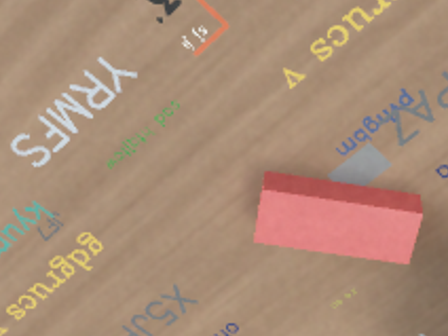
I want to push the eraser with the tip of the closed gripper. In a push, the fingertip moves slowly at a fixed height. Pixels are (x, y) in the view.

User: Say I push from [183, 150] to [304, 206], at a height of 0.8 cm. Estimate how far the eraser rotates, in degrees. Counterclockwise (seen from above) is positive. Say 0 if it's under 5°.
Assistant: 0
